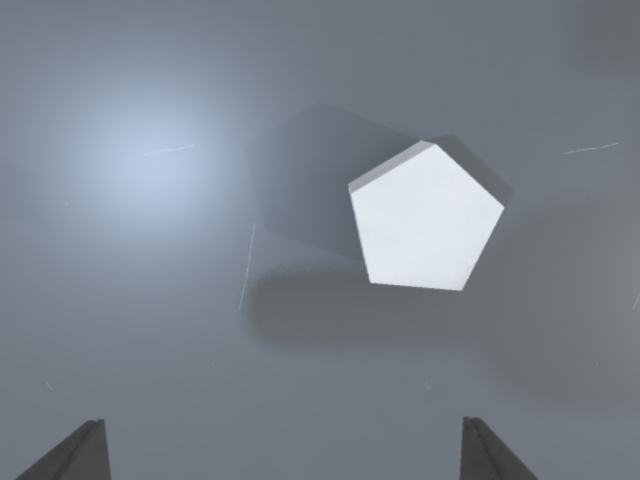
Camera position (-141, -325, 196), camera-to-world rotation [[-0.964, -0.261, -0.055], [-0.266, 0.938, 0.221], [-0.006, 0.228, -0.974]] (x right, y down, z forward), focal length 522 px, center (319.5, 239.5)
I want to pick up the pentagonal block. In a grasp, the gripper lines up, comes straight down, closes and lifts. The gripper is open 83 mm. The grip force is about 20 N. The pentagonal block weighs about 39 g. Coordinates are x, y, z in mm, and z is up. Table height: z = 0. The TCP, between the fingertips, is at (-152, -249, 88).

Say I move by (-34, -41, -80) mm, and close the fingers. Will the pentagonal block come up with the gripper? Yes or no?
Yes

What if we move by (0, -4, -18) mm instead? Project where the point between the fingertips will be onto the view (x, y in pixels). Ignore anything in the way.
(293, 395)
